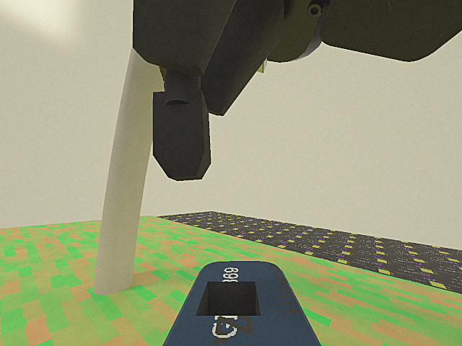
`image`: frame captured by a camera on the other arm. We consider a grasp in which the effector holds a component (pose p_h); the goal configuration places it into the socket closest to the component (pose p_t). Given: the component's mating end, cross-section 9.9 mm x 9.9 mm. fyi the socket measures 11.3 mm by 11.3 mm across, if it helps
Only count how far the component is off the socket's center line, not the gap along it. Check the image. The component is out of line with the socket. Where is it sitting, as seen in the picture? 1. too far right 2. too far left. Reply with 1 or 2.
2
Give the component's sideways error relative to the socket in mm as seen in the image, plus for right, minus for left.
-9.3 mm
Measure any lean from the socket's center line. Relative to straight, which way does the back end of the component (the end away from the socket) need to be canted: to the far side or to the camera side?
Camera side
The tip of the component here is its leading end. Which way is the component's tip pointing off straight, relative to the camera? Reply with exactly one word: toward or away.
toward
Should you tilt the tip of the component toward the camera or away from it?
away
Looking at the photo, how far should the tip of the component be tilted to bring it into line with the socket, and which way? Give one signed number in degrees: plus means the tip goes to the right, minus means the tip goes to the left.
-3°
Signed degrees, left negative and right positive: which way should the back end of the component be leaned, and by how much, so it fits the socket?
+3°
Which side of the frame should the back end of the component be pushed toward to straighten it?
Right
